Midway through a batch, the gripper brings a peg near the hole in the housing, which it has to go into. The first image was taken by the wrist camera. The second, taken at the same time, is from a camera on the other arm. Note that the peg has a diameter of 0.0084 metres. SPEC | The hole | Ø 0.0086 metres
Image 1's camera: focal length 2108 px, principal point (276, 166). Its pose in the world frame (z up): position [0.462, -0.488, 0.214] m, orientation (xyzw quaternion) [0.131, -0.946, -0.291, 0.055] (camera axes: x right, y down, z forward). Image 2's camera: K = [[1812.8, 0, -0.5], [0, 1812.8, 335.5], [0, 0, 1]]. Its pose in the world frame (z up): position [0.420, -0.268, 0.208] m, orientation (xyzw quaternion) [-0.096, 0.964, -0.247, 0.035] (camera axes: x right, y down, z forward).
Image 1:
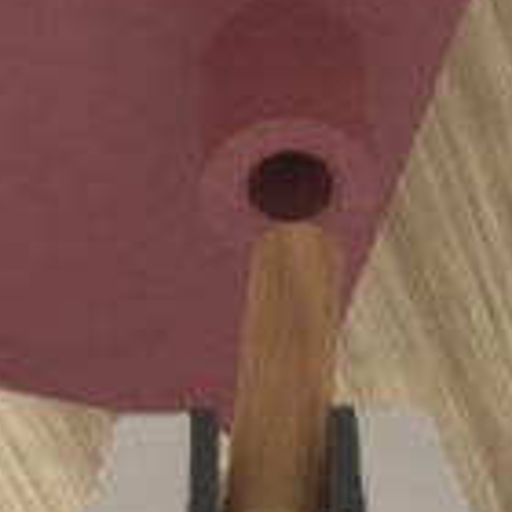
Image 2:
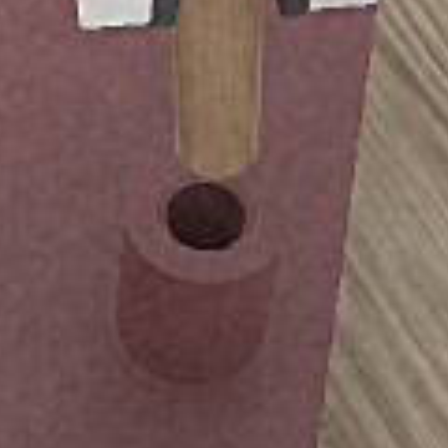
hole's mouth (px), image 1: (290, 193)
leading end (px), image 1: (297, 259)
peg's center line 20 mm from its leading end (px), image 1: (285, 399)
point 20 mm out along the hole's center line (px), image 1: (297, 320)
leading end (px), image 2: (217, 143)
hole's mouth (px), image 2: (206, 211)
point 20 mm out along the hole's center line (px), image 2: (222, 99)
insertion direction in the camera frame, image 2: [0.02, 0.48, 0.88]
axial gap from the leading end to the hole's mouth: 12 mm
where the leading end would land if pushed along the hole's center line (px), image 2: (208, 206)
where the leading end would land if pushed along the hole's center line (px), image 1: (293, 187)

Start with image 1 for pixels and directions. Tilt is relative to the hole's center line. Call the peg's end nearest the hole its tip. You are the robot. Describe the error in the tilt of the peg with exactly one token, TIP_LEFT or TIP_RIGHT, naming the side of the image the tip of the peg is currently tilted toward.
TIP_RIGHT
